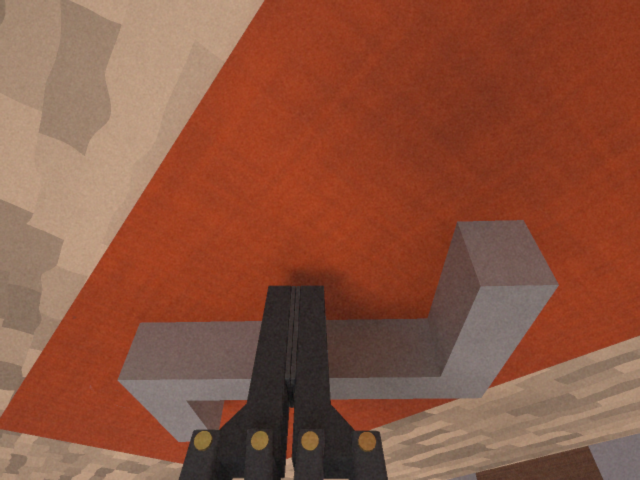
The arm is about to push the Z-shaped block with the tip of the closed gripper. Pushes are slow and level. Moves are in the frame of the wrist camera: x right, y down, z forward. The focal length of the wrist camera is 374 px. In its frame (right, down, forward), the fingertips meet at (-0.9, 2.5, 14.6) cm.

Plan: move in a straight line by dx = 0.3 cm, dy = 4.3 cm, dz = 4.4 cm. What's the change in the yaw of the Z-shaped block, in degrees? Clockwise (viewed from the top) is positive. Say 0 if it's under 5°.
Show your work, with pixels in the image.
The push goes from (297, 303) to (309, 373).
In the image, it goes mostly down.
The center of mass is at (306, 359).
The push's line passes through the center of mass.
Pushing down, through the center of mass, slides it with almost no turn.
Answer: 0
